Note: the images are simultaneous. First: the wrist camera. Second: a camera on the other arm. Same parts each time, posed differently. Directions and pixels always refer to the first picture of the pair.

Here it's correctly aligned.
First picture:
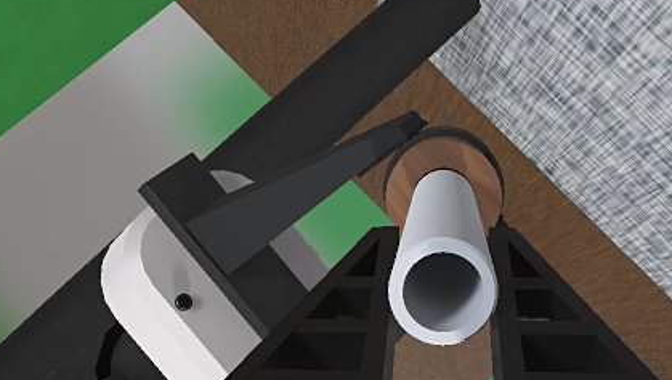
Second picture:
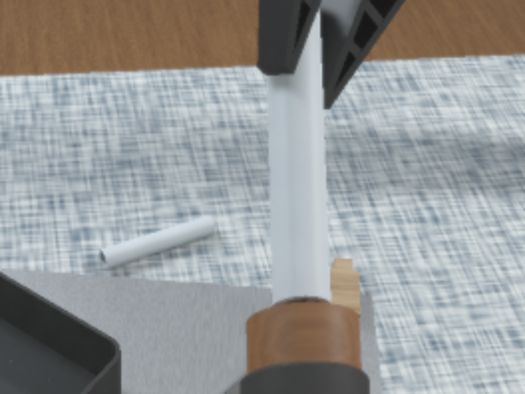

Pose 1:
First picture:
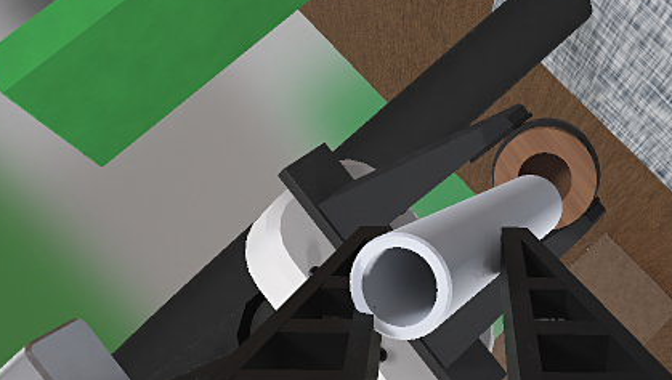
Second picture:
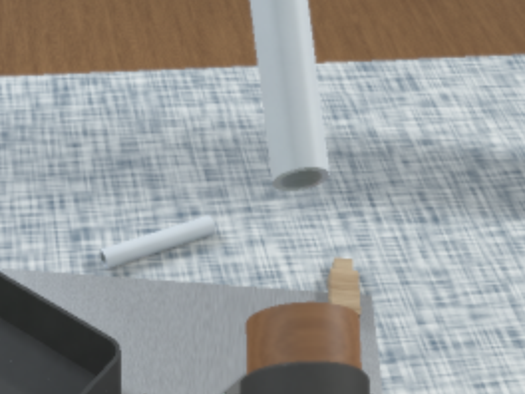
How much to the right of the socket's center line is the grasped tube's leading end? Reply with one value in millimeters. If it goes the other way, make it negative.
-2

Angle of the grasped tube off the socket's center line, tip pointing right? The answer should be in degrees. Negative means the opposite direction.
9.4

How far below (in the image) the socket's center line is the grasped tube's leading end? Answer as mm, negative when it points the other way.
2

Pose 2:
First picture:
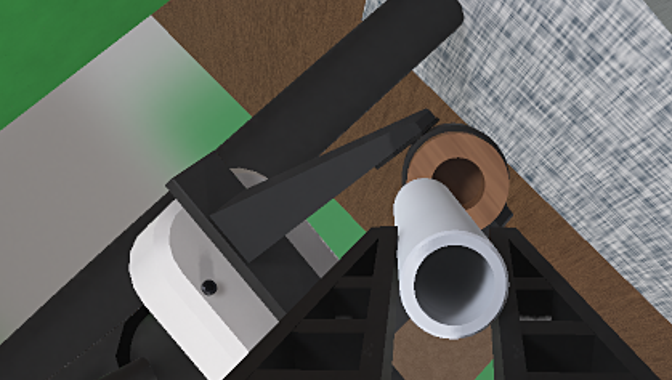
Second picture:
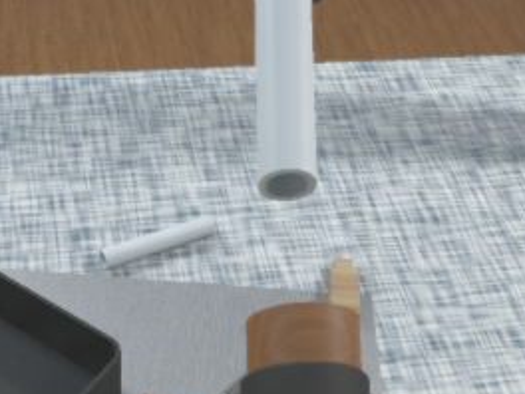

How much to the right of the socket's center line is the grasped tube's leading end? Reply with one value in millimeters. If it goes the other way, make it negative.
-8

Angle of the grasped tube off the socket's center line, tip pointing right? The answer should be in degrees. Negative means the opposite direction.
-2.1

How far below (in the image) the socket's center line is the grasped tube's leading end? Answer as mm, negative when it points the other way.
2

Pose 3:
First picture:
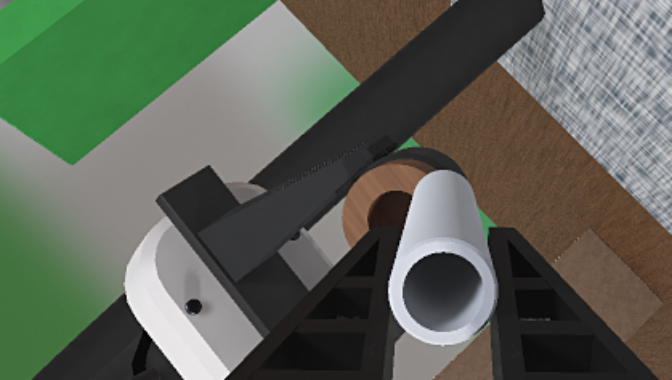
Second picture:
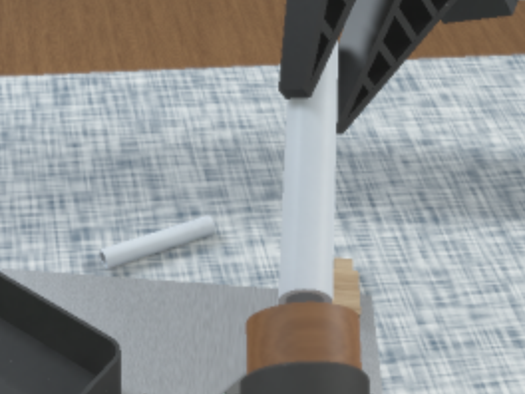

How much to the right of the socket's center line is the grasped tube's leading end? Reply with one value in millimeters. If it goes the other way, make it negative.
12

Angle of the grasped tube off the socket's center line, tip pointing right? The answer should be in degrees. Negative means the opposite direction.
-7.0

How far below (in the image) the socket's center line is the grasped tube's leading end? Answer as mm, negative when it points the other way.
-6

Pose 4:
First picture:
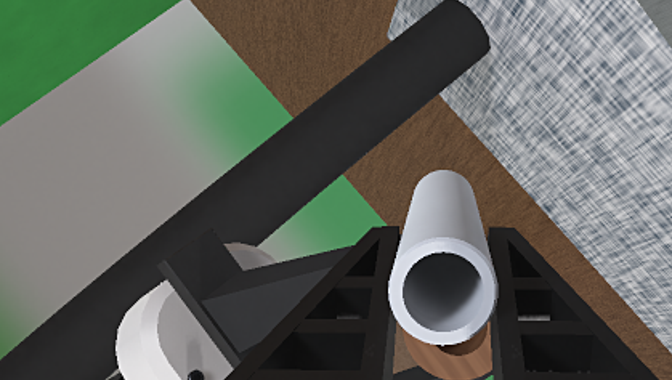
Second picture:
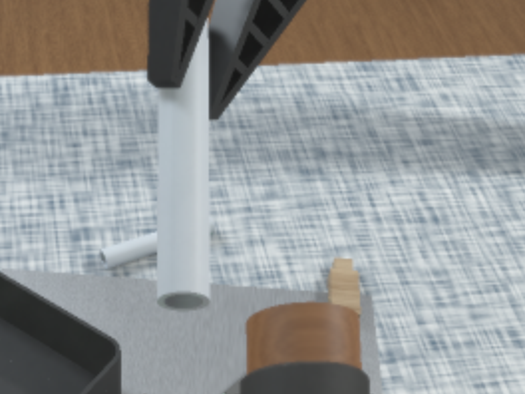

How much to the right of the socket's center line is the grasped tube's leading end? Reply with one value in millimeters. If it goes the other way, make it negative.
-3

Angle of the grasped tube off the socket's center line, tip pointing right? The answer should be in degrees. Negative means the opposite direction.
0.0

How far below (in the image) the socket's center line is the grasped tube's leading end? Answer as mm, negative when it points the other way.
-30

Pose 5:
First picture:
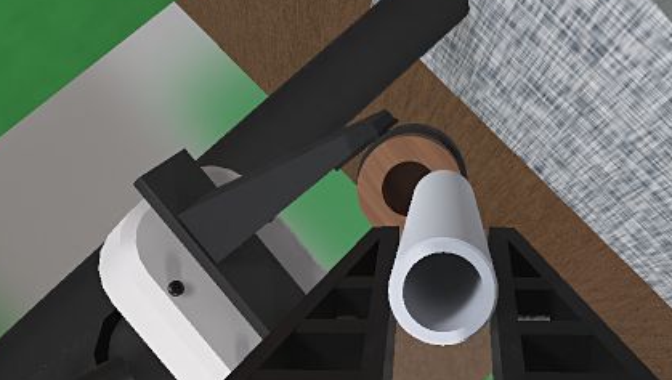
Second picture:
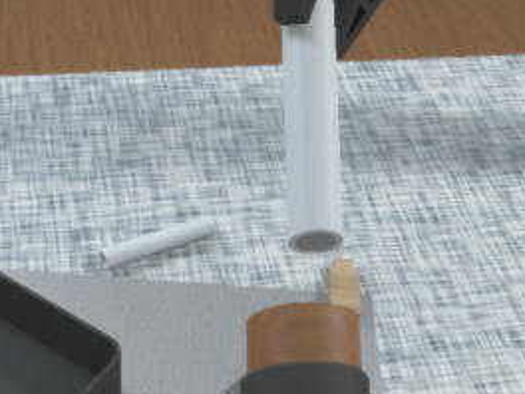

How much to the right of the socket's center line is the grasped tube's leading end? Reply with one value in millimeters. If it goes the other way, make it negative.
8

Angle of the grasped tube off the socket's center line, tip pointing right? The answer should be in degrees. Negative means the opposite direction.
0.0

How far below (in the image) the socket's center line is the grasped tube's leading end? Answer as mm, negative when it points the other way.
0
